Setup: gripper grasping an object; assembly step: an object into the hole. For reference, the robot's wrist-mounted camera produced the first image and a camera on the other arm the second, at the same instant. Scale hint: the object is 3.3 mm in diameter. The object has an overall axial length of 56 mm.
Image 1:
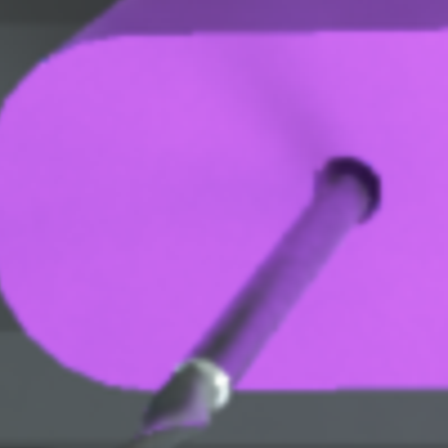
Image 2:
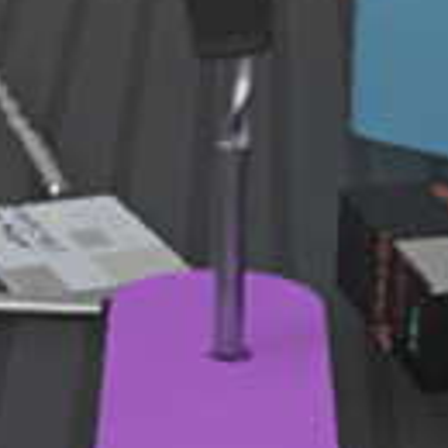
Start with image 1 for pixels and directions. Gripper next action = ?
It's lined up and straight, so guide it straight in.
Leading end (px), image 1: [345, 196]
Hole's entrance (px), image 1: [346, 190]
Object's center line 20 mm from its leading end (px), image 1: [232, 343]
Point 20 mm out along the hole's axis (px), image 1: [232, 337]
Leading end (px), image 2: [228, 352]
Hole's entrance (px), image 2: [230, 353]
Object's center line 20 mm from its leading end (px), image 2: [233, 186]
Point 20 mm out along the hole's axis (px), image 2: [235, 187]
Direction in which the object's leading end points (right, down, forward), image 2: [-0.04, 0.92, 0.40]
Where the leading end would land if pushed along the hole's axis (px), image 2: [228, 353]
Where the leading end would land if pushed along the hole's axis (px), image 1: [346, 195]
